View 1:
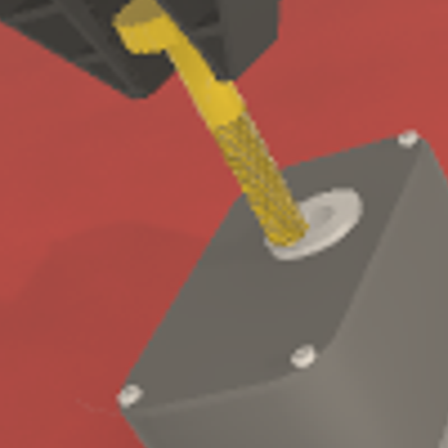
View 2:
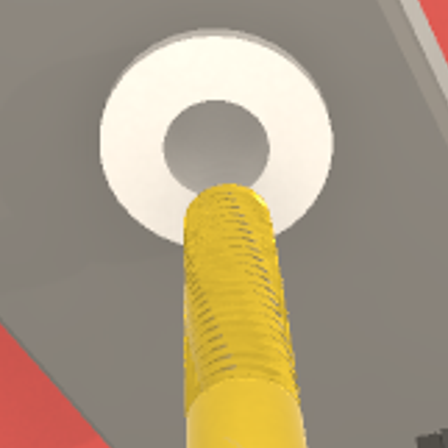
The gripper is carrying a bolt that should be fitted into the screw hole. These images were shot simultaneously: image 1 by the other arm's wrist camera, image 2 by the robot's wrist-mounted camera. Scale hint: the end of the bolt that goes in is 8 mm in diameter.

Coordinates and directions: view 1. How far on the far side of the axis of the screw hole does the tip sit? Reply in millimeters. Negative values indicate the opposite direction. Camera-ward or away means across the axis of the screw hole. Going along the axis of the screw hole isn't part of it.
-3.8
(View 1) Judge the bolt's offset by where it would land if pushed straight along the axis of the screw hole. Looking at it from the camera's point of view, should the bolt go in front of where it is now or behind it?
behind
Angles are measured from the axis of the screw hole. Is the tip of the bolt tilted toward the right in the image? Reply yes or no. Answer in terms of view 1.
no
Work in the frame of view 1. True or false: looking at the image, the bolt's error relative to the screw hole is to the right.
False
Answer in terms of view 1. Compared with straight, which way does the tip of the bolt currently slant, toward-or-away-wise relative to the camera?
Away from the camera
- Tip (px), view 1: [290, 235]
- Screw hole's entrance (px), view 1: [312, 220]
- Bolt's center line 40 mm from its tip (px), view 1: [194, 55]
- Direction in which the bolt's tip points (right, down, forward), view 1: [0.37, 0.77, 0.51]
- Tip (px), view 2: [227, 221]
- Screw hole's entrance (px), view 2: [216, 150]
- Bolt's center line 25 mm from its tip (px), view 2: [242, 399]
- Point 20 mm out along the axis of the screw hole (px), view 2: [213, 277]
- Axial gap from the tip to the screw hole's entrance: 1.2 mm
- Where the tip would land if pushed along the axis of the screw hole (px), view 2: [227, 215]
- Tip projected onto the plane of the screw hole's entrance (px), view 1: [293, 240]
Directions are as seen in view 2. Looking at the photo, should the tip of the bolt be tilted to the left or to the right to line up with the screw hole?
To the right.
